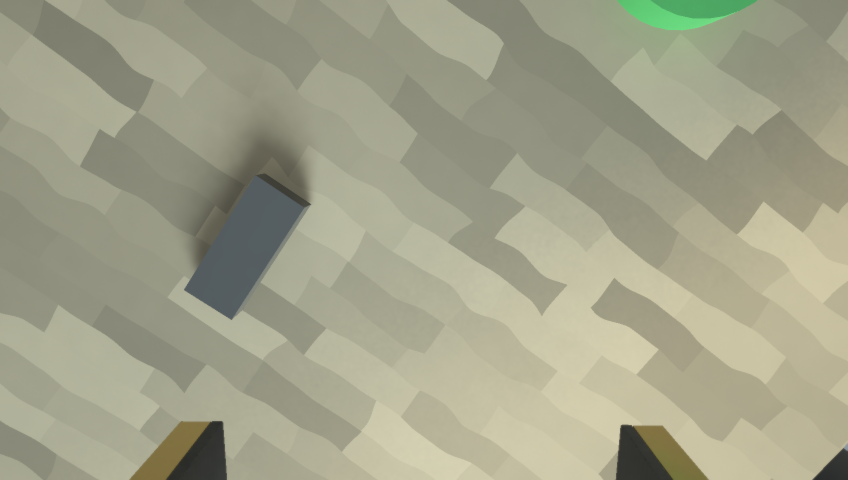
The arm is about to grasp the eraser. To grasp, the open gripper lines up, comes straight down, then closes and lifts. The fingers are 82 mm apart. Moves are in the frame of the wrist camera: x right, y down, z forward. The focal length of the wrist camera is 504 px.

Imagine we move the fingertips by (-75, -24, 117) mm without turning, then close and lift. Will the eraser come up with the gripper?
Yes
